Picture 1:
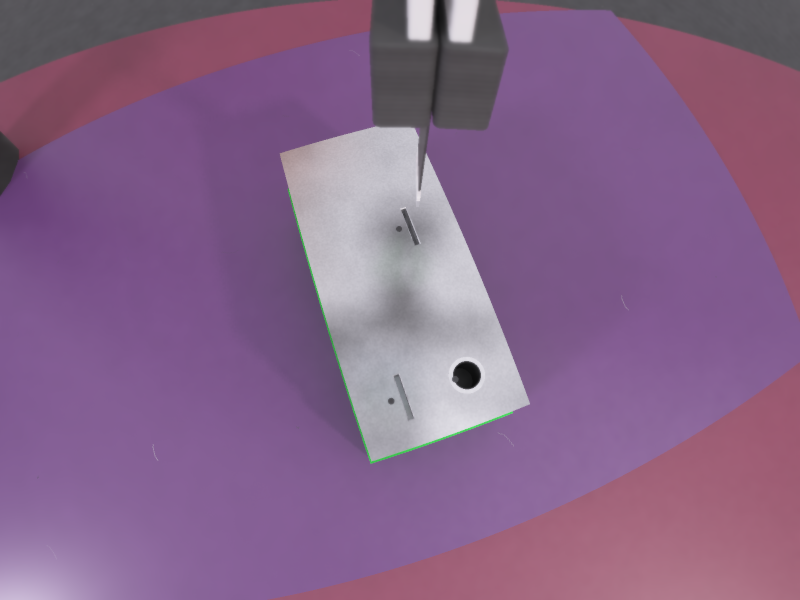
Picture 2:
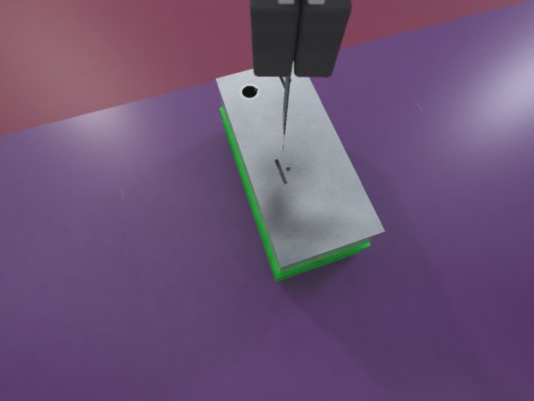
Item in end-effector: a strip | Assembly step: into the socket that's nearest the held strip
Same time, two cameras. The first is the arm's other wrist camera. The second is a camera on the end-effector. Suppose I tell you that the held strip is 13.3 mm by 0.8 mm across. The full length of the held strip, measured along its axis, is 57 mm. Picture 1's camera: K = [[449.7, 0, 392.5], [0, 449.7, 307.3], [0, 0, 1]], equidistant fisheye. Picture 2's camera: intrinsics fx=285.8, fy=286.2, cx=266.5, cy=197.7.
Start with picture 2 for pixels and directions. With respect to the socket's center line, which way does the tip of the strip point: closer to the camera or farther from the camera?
closer
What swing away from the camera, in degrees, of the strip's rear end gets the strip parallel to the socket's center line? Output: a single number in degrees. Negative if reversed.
-6
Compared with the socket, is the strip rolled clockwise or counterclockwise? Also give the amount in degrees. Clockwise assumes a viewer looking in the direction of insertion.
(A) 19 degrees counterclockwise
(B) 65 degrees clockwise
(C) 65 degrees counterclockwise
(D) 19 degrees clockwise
D
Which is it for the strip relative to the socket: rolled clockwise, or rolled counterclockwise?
clockwise
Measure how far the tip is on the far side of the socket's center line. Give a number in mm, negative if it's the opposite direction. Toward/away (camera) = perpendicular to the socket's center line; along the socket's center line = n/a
+1
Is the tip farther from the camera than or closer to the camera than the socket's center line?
farther
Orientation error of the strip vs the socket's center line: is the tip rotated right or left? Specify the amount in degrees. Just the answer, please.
0 degrees
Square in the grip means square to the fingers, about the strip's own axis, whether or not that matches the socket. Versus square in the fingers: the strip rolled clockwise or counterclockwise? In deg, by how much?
0 degrees
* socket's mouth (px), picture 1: (410, 226)
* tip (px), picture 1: (417, 185)
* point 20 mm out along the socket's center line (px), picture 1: (413, 195)
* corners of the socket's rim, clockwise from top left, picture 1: (400, 209), (405, 207), (419, 243), (414, 244)
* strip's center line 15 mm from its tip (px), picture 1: (420, 158)
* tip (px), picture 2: (282, 138)
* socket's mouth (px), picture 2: (280, 171)
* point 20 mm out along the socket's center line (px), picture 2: (282, 151)
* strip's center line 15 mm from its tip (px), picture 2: (284, 111)
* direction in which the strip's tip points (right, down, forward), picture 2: [-0.01, 0.45, 0.89]
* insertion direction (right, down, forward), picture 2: [0.01, 0.35, 0.94]
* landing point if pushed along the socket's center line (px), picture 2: (279, 168)
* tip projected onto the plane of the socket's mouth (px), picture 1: (411, 230)
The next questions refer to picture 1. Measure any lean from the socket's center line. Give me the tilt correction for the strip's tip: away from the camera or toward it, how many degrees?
Toward the camera, 6°
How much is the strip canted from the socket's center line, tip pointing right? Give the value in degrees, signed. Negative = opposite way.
0
